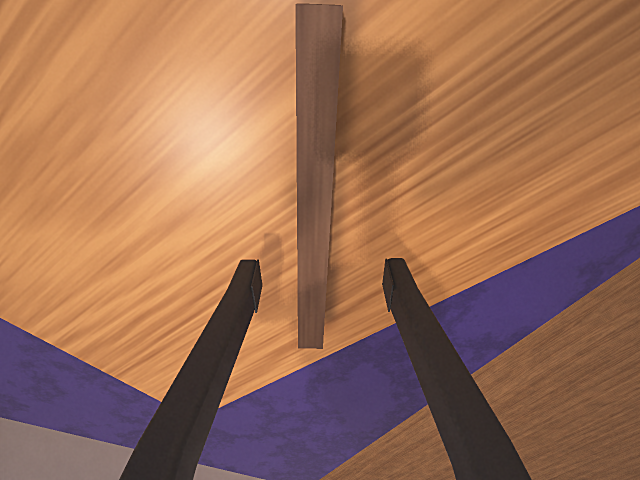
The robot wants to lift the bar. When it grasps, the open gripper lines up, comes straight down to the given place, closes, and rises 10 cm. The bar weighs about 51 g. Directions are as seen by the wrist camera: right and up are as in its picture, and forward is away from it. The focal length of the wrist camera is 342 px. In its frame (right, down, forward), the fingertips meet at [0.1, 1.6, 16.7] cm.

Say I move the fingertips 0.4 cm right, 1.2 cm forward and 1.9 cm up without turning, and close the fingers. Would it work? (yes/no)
no
